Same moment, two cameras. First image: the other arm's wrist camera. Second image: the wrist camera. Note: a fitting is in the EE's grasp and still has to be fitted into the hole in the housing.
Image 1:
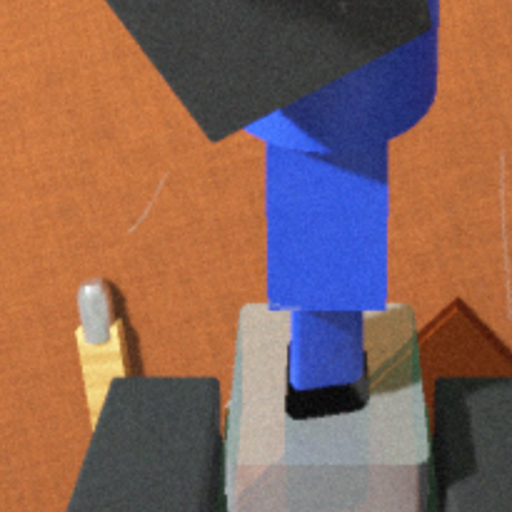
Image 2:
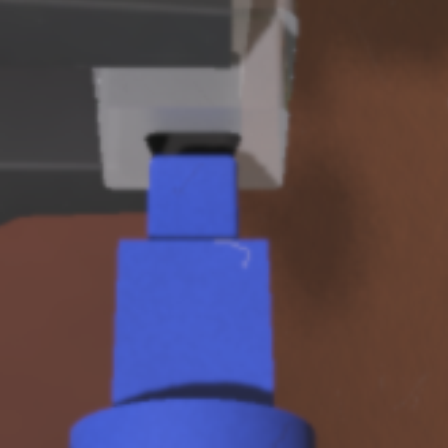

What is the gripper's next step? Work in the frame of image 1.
It's lined up and straight, so guide it straight in.
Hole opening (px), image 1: (327, 376)
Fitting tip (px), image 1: (327, 353)
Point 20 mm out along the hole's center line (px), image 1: (327, 168)
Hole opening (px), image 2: (193, 150)
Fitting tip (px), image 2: (193, 170)
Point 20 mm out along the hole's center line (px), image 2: (193, 344)
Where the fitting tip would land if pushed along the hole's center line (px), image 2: (193, 150)
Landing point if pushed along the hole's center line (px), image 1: (327, 376)
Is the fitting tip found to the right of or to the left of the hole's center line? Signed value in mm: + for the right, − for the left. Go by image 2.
0.0
